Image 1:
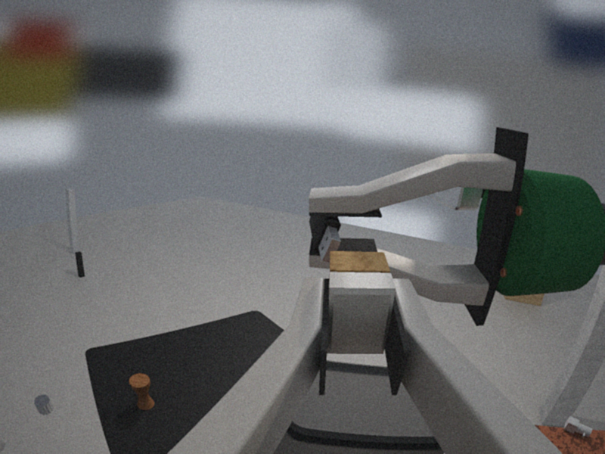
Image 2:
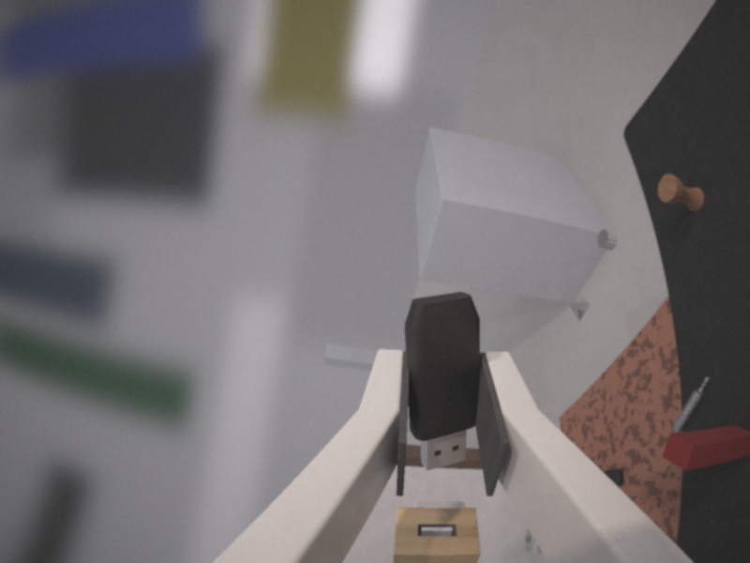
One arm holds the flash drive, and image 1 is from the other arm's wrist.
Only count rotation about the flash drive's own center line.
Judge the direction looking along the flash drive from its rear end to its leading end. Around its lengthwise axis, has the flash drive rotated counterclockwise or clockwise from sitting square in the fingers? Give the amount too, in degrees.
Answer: Counterclockwise, 20.2°

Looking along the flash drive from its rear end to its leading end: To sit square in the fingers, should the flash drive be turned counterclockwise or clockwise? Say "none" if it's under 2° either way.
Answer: Clockwise

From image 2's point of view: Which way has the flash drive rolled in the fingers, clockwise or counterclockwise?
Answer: Counterclockwise

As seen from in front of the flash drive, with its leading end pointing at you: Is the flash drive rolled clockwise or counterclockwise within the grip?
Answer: Clockwise
